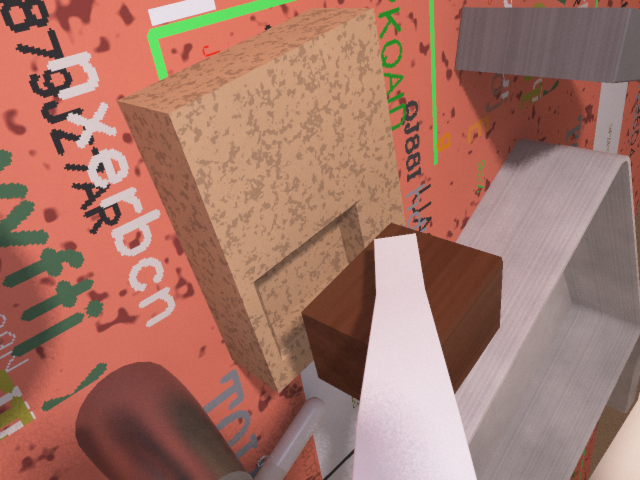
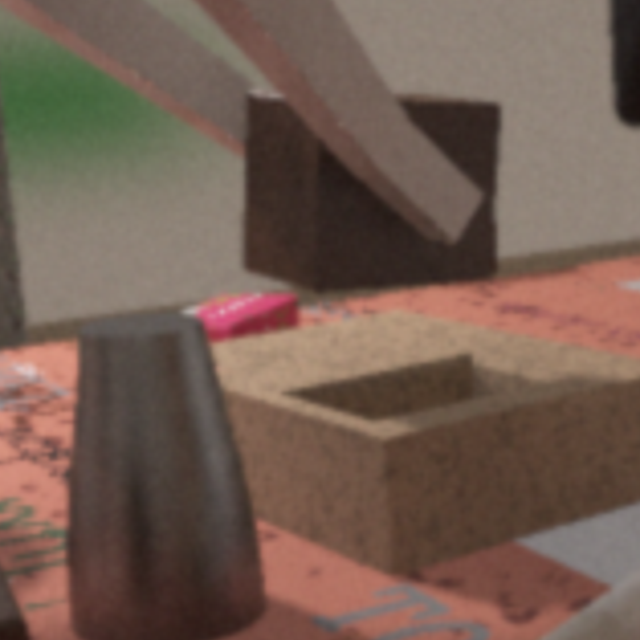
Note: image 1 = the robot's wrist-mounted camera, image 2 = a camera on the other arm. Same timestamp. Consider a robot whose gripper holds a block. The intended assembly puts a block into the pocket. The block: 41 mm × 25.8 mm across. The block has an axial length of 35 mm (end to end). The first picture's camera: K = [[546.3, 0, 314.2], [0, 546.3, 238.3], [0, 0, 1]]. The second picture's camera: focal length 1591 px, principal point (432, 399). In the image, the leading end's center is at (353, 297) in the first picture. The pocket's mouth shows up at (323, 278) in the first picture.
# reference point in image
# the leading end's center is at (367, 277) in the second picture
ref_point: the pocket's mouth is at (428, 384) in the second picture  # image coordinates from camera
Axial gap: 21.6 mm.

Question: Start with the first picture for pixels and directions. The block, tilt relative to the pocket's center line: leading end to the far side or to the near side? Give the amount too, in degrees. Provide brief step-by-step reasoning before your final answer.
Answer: If it were straight, the block would be seen about 55° from end-on
It's seen about 61° from end-on
Its back end leans 61 - 55 = 6° to the far side, so its leading end points to the near side
So: Near side, 6°

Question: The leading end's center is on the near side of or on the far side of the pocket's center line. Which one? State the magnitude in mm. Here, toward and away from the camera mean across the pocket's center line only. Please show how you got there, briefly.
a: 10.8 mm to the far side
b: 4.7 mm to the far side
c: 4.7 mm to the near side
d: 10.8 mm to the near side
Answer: The first picture: leading end at (353, 297), pocket at (323, 278)
The second picture: leading end at (367, 277), pocket at (428, 384)
Let g be the gap along the axis, d the offset away from the first picture's camera, and s the offset downward in the first picture
s ≈ 1.4 mm
In the first picture it looks 10.0 mm out along the axis: 0.78 g + 0.63 d = 10.0
In the second picture it looks -10.7 mm across the axis (right is positive): 0.95 d - 0.31 s = -10.7
Solving: g = 21.5 mm, d = -10.8 mm
So: d

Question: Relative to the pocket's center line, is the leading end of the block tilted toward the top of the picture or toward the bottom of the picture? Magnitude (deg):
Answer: Down, 2°
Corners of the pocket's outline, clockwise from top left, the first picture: (260, 283), (360, 205), (373, 273), (285, 353)
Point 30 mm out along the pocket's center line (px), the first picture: (396, 312)
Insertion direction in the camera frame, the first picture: [-0.70, -0.28, 0.66]
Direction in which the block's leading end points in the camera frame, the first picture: [-0.77, -0.28, 0.58]
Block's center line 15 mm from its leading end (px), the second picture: (370, 199)
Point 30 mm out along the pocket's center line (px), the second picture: (419, 232)
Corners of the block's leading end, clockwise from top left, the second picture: (247, 272), (412, 263), (484, 281), (314, 293)
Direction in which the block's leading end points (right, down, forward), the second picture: [-0.06, 0.97, 0.23]
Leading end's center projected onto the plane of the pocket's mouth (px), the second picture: (373, 384)
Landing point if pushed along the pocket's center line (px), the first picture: (301, 272)
